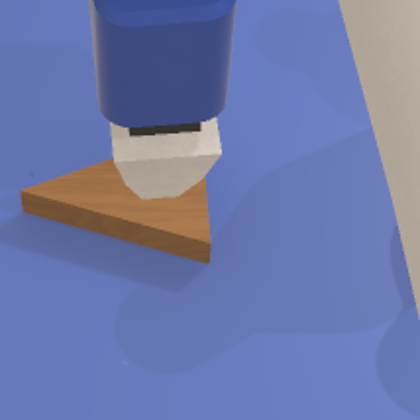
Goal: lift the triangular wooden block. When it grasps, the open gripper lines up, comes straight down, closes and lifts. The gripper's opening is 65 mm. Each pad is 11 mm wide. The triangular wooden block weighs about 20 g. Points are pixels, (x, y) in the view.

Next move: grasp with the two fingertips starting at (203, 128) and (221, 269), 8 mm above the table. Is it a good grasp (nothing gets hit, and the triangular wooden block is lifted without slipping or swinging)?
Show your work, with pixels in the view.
Way in: clear.
The fingers overlap it by 9 mm from their tips.
Width at the pads: 52 mm
Once gripped, the pads press on it head-on.
Weight: about 20 g
Center of mass: (143, 197), 24 mm horizontally from the middle of where it's gripped
The pads can hold that.
Answer: Yes
